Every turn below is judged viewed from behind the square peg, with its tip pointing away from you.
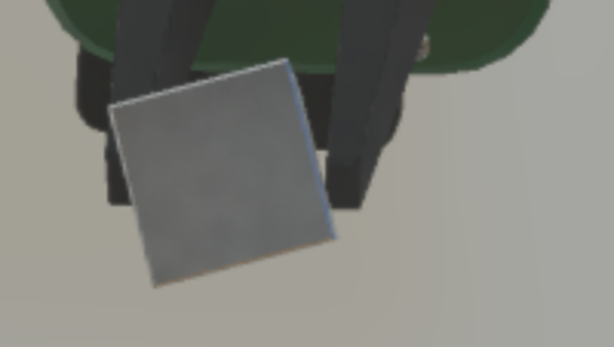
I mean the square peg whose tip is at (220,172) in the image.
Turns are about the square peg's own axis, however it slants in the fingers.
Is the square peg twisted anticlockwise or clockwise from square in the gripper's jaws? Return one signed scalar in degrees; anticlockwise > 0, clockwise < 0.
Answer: -16
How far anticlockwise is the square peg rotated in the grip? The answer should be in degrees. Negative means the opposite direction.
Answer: -16
